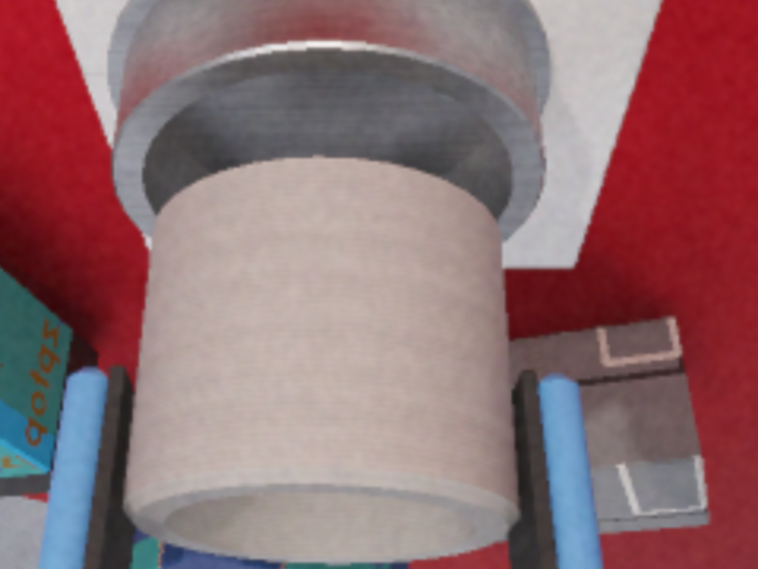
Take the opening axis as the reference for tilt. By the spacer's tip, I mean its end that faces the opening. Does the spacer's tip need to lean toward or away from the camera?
It needs to lean away from the camera.

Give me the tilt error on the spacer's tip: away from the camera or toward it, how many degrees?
Toward the camera, 4°

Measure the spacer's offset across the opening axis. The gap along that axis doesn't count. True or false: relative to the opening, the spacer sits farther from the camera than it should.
True
